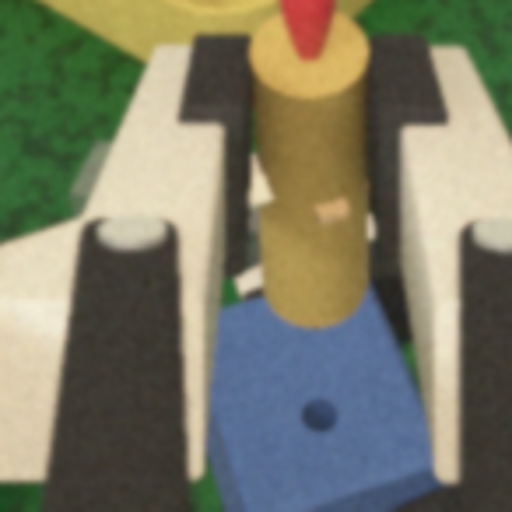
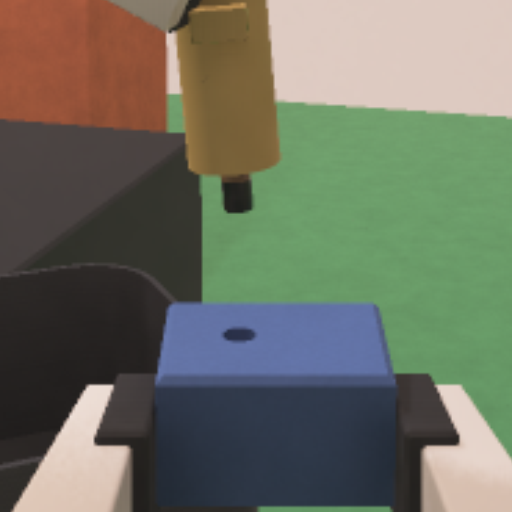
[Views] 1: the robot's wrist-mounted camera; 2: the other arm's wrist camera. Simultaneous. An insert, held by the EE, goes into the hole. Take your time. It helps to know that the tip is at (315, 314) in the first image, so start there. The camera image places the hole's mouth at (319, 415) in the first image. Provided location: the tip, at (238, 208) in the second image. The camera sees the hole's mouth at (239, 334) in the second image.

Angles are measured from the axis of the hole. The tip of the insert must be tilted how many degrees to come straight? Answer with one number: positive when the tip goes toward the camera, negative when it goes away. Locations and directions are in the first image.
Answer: +5.1°
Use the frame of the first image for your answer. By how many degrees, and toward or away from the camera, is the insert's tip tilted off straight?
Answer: 5.1 degrees, away from the camera.
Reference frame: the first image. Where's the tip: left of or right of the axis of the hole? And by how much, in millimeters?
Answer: 0.0 mm
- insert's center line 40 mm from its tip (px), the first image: (309, 54)
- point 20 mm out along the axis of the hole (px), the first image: (314, 289)
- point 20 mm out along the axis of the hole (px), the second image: (239, 179)
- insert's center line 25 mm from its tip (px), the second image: (220, 6)
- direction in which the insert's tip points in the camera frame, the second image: [0.09, 0.98, 0.15]
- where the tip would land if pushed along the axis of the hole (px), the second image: (239, 334)
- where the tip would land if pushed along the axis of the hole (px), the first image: (319, 415)
